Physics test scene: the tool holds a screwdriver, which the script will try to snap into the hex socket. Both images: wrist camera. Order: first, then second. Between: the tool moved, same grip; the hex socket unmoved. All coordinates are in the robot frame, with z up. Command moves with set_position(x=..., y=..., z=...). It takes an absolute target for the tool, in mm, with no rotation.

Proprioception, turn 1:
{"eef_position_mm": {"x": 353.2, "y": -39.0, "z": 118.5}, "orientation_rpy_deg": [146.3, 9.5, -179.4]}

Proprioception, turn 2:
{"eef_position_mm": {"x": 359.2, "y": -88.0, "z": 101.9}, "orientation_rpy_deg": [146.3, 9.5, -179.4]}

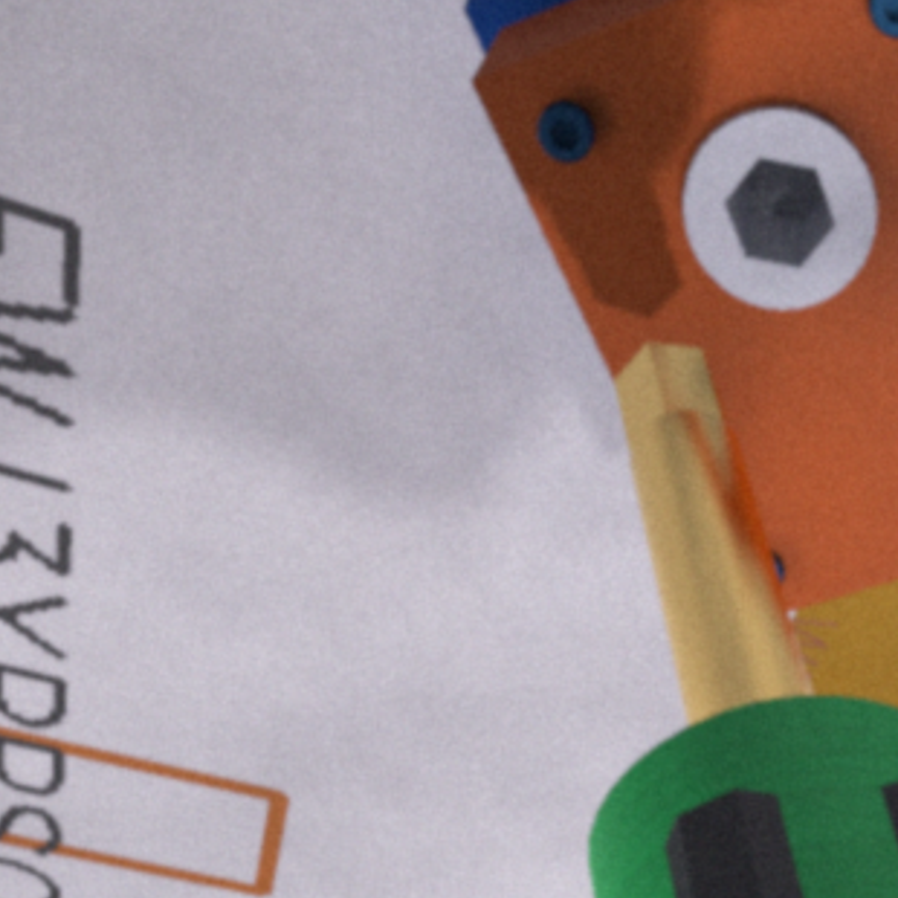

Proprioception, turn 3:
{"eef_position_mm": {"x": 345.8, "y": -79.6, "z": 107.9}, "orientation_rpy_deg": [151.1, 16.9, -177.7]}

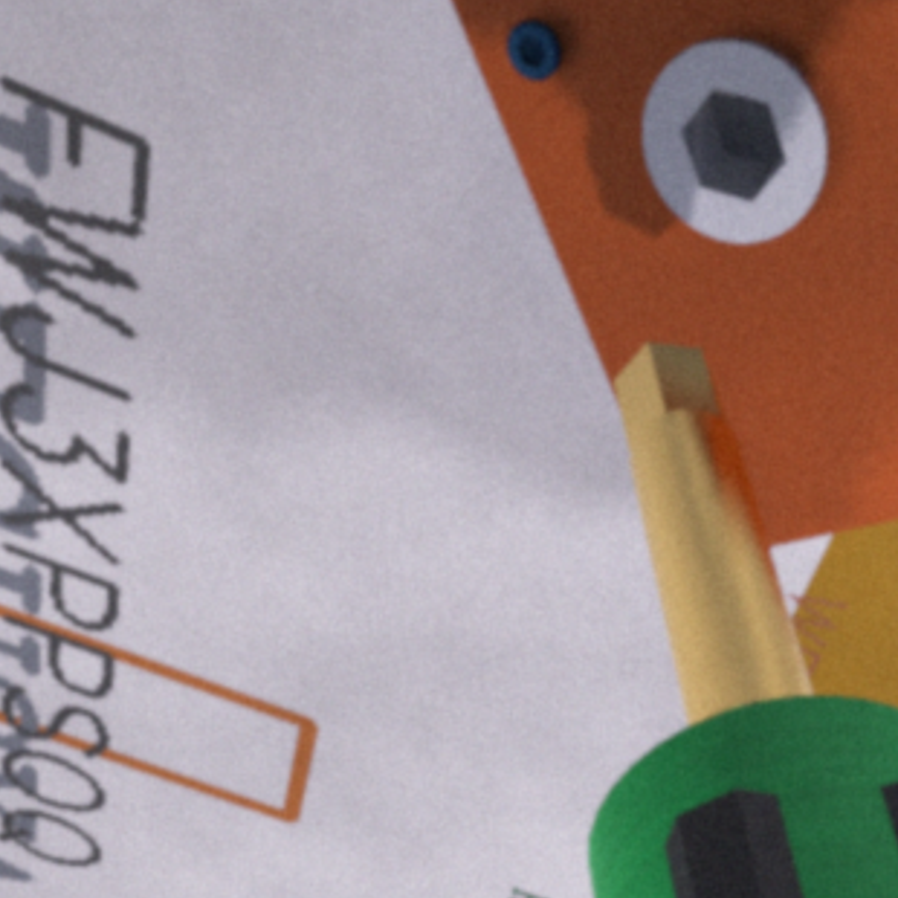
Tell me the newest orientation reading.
[151.1, 16.9, -177.7]
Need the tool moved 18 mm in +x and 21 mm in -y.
set_position(x=363.8, y=-100.6, z=107.9)
